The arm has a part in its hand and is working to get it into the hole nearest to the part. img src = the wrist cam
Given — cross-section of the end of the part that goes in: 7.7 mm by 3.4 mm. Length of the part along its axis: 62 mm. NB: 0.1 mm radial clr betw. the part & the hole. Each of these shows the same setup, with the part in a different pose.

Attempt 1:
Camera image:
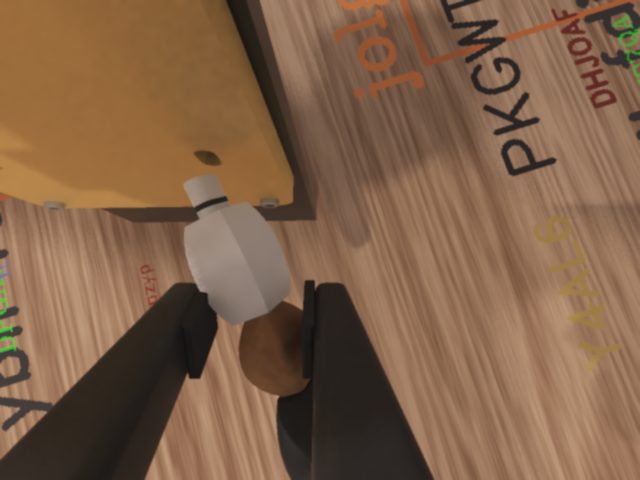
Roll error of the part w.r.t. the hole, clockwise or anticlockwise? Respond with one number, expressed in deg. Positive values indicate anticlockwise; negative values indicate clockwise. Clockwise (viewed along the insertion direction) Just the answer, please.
19.4
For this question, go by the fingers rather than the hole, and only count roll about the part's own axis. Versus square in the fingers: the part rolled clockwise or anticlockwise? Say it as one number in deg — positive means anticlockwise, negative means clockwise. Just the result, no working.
19.7
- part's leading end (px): (199, 178)
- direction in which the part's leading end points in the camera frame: [-0.42, -0.90, -0.07]

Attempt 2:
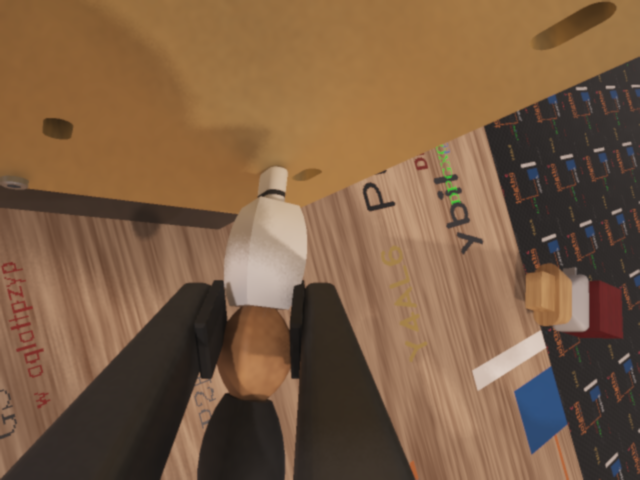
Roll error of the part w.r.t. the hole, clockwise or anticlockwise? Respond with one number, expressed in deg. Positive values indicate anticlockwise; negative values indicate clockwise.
3.0
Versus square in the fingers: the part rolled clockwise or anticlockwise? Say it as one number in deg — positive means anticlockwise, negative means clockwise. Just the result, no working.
-29.0
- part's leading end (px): (273, 173)
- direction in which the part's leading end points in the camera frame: [0.09, -0.97, 0.22]

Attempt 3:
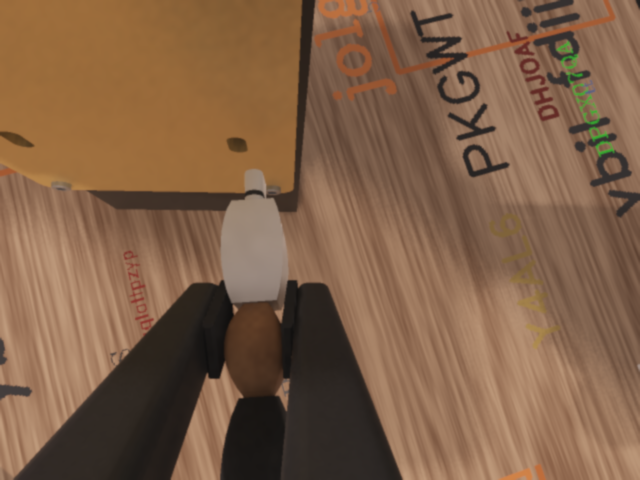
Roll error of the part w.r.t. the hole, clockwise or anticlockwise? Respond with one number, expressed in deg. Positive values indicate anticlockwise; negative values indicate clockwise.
4.0
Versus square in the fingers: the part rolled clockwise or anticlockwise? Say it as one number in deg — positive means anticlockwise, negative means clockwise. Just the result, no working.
0.3
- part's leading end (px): (255, 178)
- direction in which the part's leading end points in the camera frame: [-0.06, -0.94, 0.33]

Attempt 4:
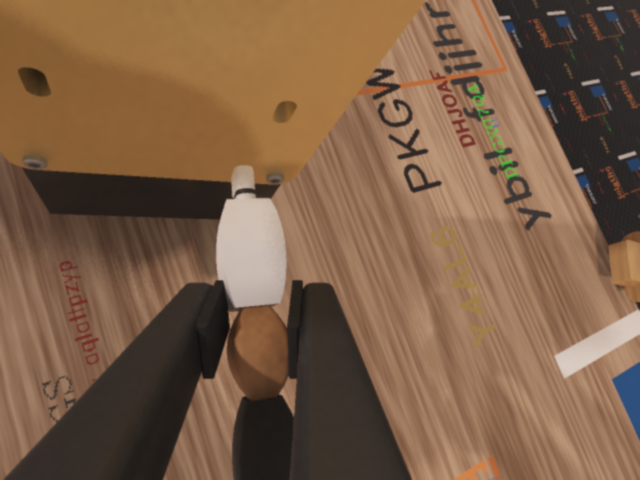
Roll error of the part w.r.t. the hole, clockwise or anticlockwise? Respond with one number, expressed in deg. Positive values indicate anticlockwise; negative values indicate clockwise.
3.2
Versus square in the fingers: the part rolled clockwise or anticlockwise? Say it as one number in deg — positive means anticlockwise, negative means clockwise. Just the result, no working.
-16.9
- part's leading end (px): (241, 172)
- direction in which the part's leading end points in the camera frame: [-0.12, -0.97, 0.20]

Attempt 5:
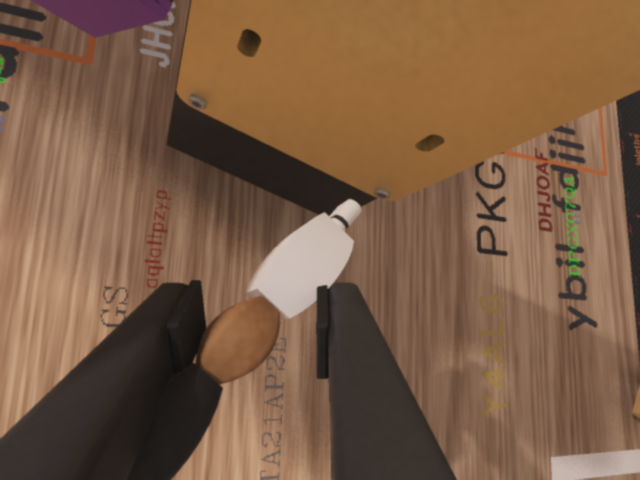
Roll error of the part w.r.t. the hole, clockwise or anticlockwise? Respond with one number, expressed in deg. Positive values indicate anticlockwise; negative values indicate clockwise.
1.7
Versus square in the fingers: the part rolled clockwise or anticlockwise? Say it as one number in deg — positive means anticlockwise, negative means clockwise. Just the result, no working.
-26.2
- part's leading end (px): (349, 208)
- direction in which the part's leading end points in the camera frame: [0.61, -0.70, 0.38]

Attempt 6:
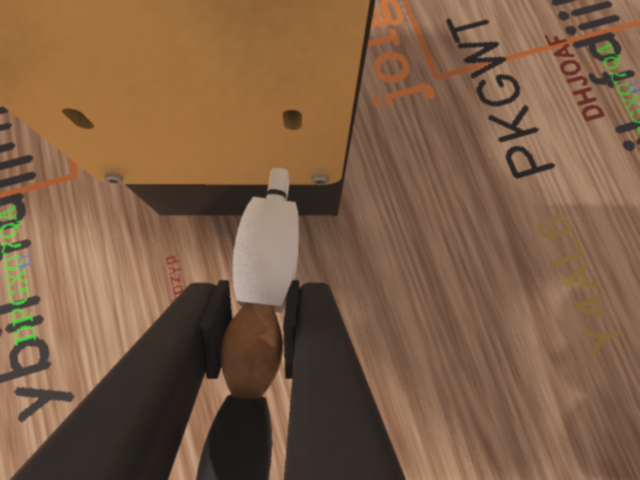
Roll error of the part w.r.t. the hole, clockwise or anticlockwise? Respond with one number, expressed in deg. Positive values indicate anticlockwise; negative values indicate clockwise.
-2.3
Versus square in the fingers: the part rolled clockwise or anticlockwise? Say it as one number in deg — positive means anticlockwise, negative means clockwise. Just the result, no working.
-3.2
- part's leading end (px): (280, 176)
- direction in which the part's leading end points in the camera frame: [0.11, -0.95, 0.28]
